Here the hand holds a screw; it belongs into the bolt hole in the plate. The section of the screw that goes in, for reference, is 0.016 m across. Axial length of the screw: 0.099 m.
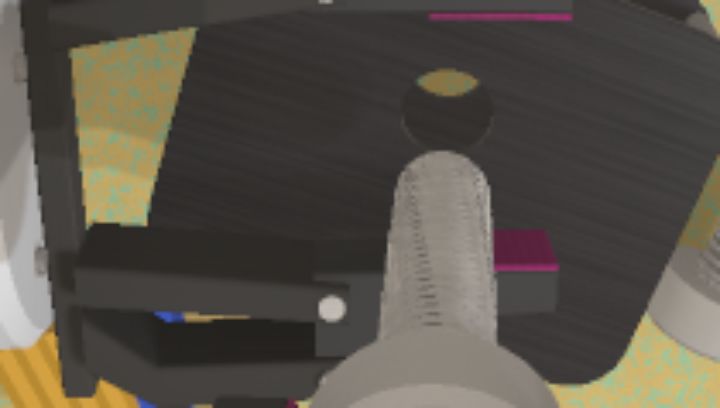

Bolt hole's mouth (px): [447, 113]
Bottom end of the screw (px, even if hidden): [442, 193]
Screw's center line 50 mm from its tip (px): [438, 319]
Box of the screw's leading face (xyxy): [399, 153, 485, 233]
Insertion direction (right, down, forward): [0.03, -0.58, 0.81]
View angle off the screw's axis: 20 deg
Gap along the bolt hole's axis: 28.4 mm
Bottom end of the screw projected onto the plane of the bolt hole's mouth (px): [444, 134]
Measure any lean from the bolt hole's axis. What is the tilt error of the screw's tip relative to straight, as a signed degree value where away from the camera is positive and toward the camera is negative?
+3°
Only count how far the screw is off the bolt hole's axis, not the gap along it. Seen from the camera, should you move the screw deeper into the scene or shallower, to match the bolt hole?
Shallower
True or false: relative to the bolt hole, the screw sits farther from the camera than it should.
True
